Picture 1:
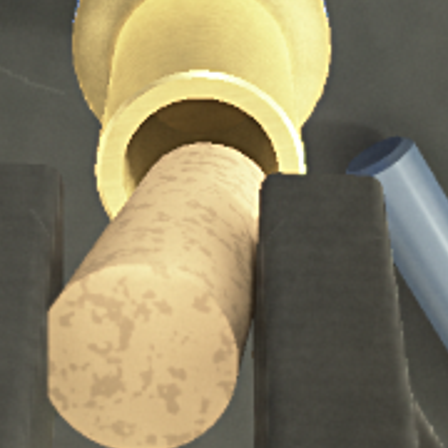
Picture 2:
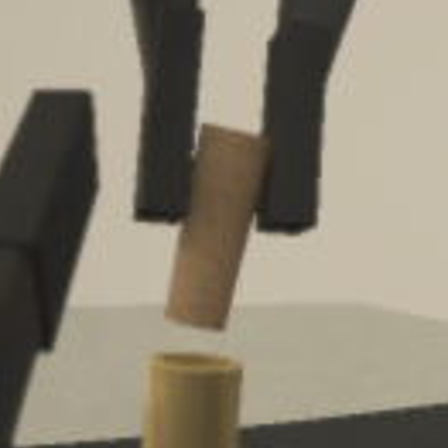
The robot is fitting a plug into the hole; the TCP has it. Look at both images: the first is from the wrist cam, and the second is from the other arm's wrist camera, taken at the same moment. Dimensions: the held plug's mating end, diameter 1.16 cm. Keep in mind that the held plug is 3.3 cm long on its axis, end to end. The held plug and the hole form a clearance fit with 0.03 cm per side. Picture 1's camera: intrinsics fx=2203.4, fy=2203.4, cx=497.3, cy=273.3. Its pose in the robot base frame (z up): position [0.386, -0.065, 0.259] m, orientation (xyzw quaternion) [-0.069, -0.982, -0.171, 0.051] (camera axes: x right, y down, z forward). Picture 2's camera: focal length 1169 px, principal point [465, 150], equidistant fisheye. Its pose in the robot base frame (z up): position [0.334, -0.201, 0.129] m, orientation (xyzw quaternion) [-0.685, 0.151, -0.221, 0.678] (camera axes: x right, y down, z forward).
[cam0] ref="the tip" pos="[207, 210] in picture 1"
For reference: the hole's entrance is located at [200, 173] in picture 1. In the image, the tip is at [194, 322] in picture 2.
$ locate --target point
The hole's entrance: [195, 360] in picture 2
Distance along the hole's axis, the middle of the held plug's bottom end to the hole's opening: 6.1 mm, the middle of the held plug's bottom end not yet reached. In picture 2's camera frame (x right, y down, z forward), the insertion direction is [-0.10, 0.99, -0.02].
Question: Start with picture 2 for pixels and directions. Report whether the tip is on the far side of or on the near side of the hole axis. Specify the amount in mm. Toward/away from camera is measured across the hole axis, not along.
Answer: far side, 1.0 mm

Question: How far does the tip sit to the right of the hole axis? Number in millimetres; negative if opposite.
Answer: -0.6
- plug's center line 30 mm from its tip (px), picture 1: [145, 344]
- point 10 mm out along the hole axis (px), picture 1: [200, 211]
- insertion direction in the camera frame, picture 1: [-0.12, -0.33, 0.94]
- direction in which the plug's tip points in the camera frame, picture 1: [0.00, -0.31, 0.95]
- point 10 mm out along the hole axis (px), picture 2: [200, 301]
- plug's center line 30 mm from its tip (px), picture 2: [233, 147]
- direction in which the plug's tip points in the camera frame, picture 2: [-0.22, 0.97, -0.04]
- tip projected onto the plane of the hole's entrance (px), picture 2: [191, 358]
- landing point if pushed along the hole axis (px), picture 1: [207, 186]

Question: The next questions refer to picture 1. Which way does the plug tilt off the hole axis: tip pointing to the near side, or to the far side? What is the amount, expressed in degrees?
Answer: far side, 1°
